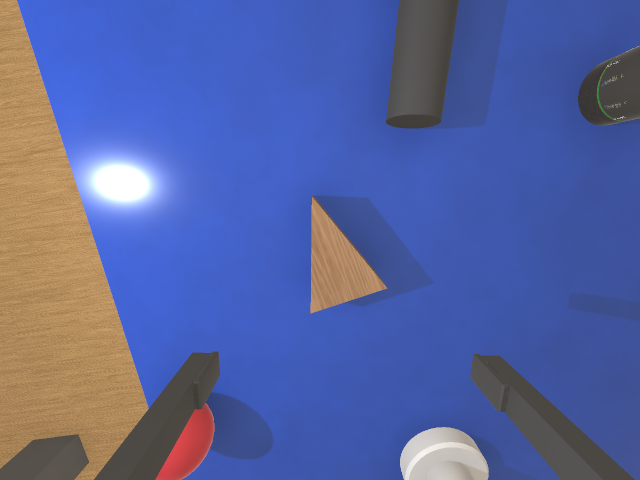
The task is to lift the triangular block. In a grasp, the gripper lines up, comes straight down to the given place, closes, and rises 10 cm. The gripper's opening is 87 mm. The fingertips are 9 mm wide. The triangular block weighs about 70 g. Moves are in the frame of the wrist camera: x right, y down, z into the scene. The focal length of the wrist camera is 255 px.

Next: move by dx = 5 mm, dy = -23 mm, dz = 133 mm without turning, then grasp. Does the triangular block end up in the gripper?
Yes.

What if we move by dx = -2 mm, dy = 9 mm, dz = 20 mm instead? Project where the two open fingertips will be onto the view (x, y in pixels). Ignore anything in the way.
(232, 360) and (437, 362)

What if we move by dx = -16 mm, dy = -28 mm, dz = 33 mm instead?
(213, 271) and (395, 273)

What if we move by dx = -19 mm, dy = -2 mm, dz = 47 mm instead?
(218, 316) and (382, 318)

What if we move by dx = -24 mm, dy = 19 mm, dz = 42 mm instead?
(205, 359) and (376, 361)

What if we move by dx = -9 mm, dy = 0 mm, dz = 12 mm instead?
(209, 347) and (429, 349)

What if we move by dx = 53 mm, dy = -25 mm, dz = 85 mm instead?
(347, 265) and (474, 267)

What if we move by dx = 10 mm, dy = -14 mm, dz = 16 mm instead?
(260, 308) and (473, 310)

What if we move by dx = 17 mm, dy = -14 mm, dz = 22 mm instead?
(279, 304) and (480, 306)
